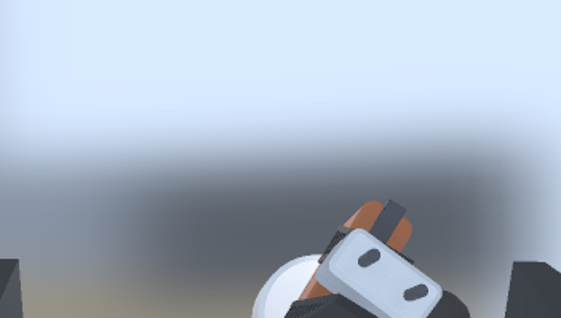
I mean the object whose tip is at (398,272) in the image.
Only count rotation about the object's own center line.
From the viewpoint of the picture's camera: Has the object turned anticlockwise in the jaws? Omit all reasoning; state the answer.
no
